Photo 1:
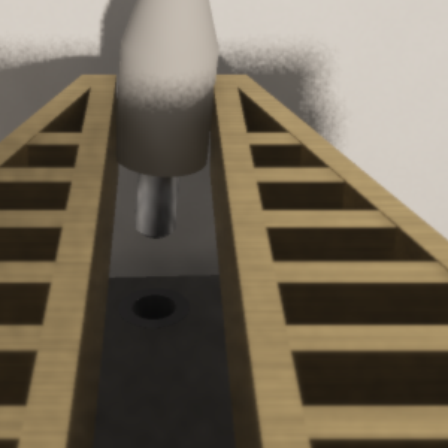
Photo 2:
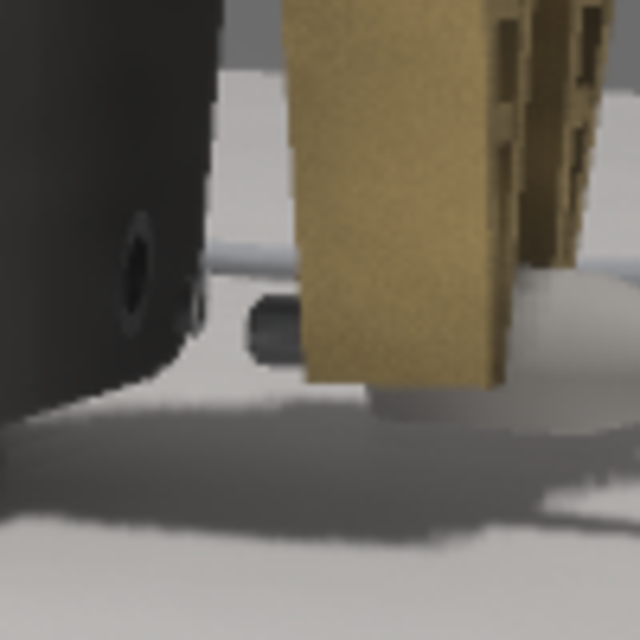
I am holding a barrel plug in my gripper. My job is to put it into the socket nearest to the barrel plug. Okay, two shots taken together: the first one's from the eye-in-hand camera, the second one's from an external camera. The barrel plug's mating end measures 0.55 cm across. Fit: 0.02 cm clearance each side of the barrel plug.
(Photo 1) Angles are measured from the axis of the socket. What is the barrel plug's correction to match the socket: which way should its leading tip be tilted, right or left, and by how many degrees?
Right, 6 degrees
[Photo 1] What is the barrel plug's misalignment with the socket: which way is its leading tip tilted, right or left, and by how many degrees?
Left, 6 degrees
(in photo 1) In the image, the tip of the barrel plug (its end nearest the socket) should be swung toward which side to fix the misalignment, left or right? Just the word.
right
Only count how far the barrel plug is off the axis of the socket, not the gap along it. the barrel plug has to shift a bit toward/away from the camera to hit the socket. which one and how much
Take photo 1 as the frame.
toward, 3.4 mm
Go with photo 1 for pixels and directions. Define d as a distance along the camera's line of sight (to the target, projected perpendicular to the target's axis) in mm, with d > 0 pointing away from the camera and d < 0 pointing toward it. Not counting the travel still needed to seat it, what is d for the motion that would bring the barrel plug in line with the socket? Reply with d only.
-3.4
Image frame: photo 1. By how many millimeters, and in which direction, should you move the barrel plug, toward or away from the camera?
3.4 mm toward the camera
